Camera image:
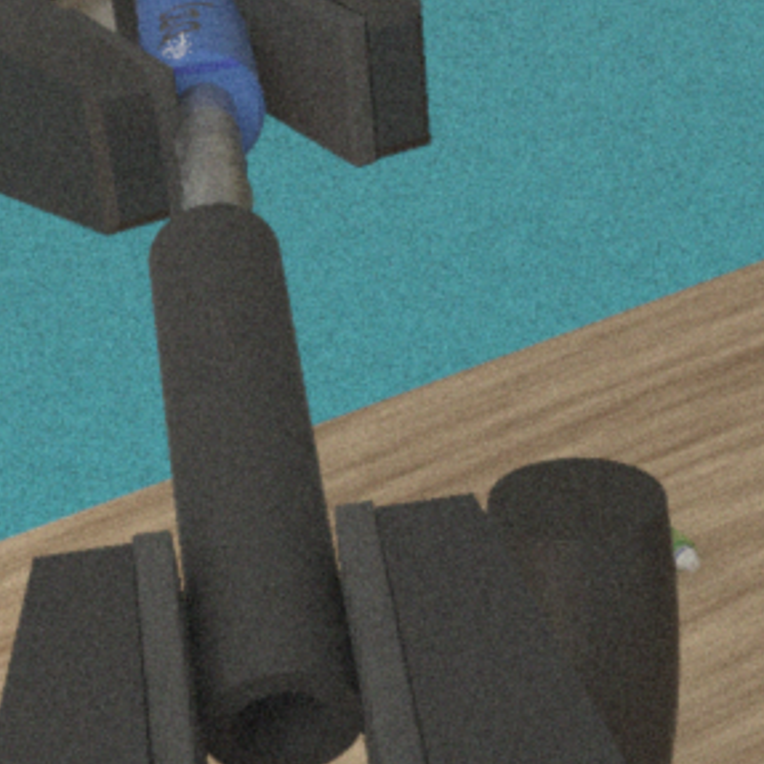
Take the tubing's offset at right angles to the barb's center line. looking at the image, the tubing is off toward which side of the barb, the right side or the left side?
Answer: the left side
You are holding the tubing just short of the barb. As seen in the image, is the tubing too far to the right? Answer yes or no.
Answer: No
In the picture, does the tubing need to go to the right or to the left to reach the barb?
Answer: It needs to go to the right.
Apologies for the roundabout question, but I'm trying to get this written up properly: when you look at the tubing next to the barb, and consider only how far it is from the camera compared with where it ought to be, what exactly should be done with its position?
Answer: Move it farther from the camera
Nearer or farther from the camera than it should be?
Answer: nearer
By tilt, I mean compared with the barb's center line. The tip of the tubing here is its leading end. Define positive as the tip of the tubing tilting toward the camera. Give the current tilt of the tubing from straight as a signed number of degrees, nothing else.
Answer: 15
